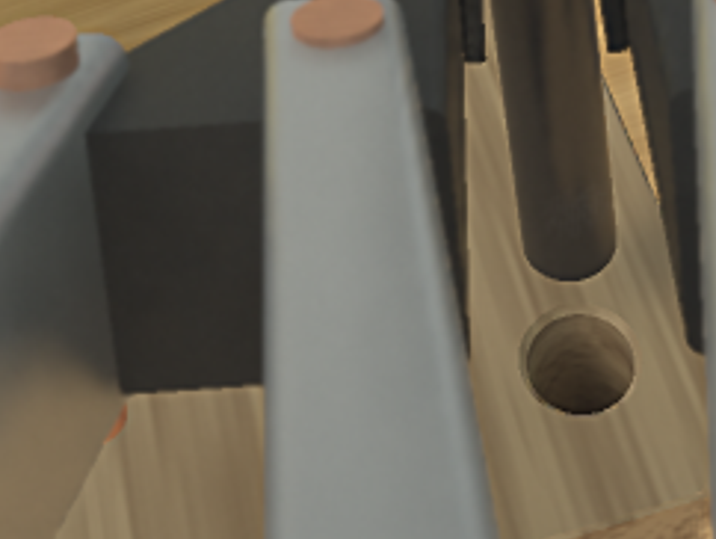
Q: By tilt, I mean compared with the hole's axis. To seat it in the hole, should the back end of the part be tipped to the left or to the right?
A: right
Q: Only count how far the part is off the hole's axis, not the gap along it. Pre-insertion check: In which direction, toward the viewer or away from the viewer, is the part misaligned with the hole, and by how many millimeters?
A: Away from the viewer, 5 mm
